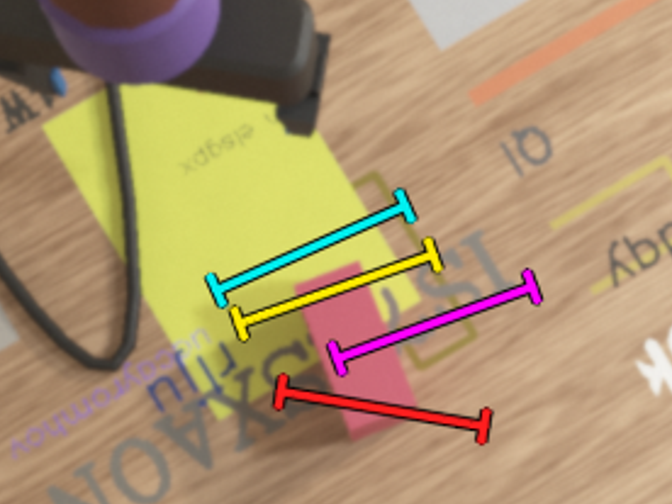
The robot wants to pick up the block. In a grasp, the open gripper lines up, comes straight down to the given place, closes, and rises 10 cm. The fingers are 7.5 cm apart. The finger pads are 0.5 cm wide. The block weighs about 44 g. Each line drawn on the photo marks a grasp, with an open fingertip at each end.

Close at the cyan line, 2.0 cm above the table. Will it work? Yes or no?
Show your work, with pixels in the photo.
Open fingertips: [216, 290] and [405, 205]
Way in: clear.
Between the pads: nothing. They close 1.0 cm to the side of it.
Answer: No
